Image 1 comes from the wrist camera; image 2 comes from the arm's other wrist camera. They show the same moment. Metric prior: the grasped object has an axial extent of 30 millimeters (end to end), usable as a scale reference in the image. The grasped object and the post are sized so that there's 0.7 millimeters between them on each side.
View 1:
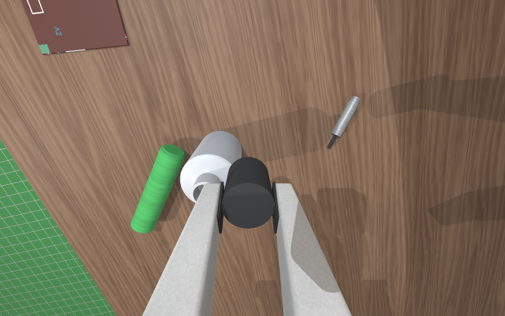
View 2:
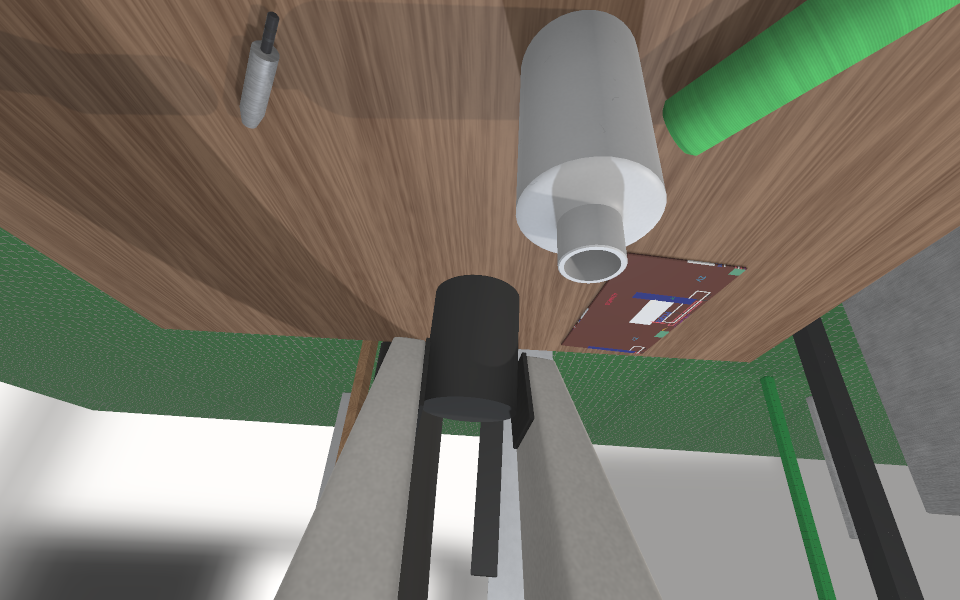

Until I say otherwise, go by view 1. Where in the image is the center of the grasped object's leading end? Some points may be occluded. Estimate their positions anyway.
(248, 175)

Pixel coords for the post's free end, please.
(204, 194)

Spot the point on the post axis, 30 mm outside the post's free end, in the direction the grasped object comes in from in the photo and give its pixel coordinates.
(192, 227)

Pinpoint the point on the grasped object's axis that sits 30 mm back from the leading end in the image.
(248, 206)

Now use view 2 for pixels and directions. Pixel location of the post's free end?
(592, 266)

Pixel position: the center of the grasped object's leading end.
(477, 296)

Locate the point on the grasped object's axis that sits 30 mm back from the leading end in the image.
(468, 409)

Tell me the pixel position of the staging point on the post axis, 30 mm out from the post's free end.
(600, 381)

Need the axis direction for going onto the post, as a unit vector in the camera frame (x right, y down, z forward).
[0.07, -0.87, 0.49]

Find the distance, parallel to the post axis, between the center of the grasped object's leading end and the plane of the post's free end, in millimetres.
6 mm

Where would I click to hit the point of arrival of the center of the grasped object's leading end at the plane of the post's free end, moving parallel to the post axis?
(479, 279)

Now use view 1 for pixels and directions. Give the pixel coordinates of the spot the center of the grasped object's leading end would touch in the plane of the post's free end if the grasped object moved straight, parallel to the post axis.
(248, 171)

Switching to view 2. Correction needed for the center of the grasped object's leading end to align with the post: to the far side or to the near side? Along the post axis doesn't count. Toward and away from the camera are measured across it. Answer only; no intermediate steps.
Near side

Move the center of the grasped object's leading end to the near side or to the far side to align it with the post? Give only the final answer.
Near side
